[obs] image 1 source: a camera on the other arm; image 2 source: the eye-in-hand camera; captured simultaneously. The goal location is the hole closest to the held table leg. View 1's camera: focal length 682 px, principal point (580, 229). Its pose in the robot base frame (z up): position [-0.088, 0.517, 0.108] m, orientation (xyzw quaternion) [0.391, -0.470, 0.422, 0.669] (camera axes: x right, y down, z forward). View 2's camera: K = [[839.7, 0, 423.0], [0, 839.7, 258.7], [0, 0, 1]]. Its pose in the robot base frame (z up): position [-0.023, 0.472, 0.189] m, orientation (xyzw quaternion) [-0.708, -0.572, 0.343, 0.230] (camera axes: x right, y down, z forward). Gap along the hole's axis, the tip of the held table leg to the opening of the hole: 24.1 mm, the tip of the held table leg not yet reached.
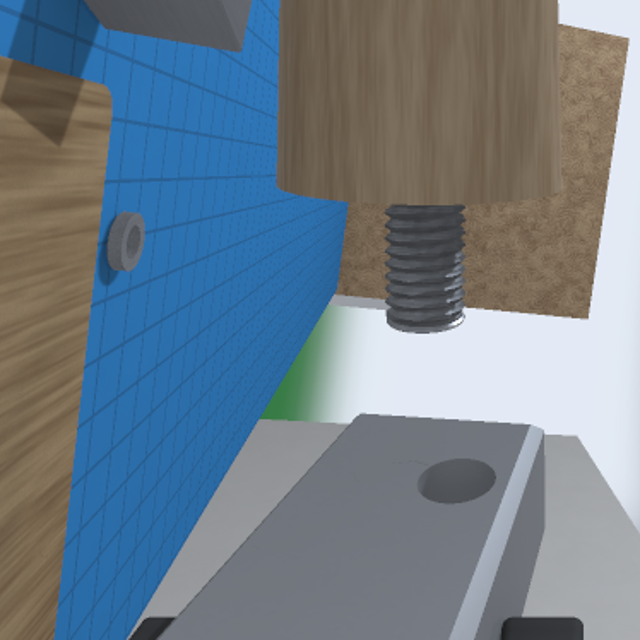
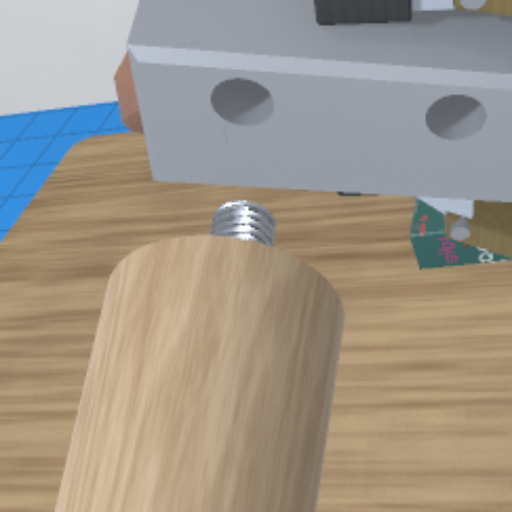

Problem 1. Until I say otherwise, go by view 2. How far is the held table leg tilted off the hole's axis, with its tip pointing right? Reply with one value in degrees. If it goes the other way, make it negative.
2
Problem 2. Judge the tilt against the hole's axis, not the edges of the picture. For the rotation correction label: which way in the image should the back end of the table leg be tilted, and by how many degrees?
Right, 2°
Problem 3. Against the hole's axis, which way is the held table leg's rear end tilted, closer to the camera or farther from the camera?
closer
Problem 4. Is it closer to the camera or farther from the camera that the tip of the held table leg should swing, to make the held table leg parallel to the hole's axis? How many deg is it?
closer, 2 degrees
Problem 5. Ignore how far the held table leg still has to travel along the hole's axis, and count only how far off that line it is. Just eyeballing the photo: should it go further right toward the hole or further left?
It should go further left.
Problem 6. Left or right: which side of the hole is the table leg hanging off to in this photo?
right
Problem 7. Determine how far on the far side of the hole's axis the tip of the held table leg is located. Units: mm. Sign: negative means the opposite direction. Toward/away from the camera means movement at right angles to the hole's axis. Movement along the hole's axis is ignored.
2
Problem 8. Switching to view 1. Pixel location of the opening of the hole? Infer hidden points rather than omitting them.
(456, 479)
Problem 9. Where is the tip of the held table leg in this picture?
(425, 321)
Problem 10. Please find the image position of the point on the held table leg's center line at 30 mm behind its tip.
(425, 79)
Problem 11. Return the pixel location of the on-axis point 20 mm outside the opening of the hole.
(451, 344)
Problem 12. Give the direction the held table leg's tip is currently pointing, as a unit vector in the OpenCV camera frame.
[-0.04, 0.98, 0.19]
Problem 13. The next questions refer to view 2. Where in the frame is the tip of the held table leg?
(245, 220)
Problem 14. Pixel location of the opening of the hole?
(242, 102)
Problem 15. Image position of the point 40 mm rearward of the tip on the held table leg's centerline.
(200, 455)
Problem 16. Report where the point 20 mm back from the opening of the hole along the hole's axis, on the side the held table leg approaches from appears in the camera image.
(229, 189)
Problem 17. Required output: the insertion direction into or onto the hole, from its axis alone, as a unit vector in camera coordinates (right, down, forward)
[-0.03, -0.79, 0.61]
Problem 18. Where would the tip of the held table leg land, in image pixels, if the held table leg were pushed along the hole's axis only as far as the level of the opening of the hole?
(259, 114)
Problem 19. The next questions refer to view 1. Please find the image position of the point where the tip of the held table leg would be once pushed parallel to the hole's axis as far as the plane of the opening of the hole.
(434, 490)
